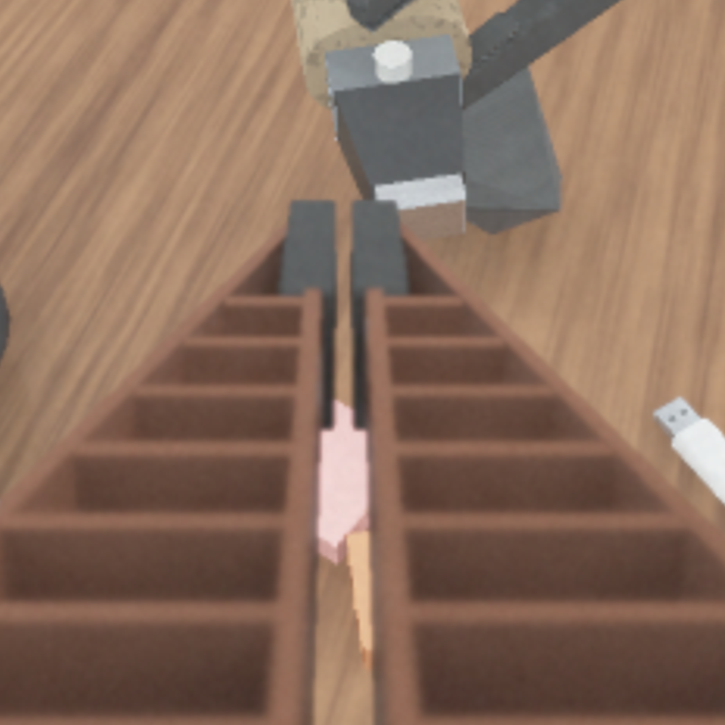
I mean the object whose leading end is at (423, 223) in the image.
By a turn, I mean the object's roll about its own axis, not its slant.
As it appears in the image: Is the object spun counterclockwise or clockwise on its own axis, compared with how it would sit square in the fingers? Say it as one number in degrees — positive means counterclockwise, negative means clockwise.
-12
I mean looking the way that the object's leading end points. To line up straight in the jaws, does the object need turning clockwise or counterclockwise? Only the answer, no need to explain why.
clockwise
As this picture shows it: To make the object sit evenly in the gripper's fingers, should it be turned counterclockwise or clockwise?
counterclockwise
